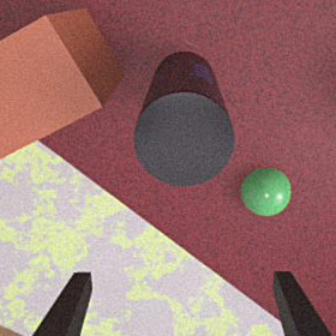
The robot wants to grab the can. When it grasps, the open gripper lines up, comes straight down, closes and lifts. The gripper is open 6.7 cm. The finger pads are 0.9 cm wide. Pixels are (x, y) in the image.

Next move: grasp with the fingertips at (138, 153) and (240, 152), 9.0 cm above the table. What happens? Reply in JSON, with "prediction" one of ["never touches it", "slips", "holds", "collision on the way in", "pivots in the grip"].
{"prediction": "slips"}
